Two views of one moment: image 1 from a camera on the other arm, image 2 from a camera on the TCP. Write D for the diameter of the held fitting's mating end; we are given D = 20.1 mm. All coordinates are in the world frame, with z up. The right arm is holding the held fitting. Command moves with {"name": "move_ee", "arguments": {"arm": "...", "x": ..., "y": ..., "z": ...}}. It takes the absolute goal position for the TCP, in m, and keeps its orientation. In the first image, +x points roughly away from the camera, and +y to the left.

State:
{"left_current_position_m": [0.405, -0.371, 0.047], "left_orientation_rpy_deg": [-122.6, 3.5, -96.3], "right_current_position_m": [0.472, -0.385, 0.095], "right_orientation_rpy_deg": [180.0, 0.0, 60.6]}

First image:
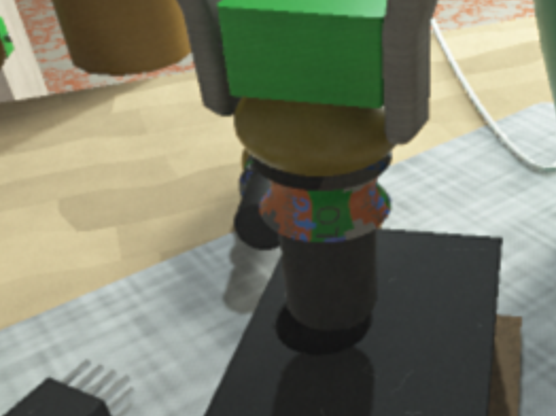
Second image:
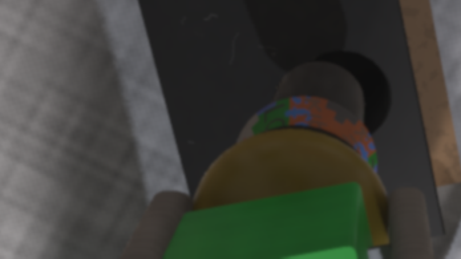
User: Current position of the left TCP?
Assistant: [0.405, -0.371, 0.047]

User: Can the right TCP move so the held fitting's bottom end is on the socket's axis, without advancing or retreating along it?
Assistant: {"name": "move_ee", "arguments": {"arm": "right", "x": 0.477, "y": -0.382, "z": 0.095}}

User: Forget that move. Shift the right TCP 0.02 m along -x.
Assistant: {"name": "move_ee", "arguments": {"arm": "right", "x": 0.452, "y": -0.385, "z": 0.095}}
